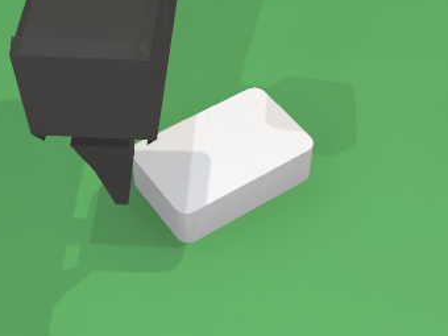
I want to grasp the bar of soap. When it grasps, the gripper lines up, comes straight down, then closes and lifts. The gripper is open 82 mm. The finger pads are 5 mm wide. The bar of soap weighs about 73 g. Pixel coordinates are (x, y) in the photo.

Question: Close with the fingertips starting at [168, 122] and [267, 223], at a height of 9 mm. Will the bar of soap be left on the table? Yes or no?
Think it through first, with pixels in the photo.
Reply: Way in: clear.
The fingers overlap it by 14 mm from their tips.
Width at the pads: 50 mm
Once gripped, the pads press on it head-on.
Weight: about 73 g
Center of mass: [222, 162], 5 mm horizontally from the middle of where it's gripped
The pads can hold that.
Answer: No
